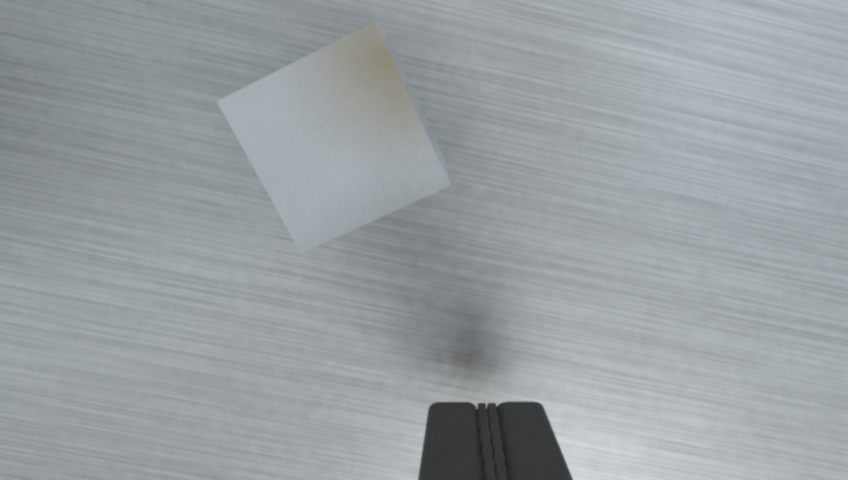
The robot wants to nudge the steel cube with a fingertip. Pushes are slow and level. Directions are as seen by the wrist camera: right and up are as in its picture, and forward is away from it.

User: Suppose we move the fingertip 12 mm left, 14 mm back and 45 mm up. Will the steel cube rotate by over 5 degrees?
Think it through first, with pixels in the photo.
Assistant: The push goes from [484, 440] to [411, 169].
In the photo, it goes mostly up.
The center of mass is at [347, 134].
The push's line passes right of the center of mass.
Pushing up, right of the center of mass, turns it counterclockwise.
Answer: Yes.
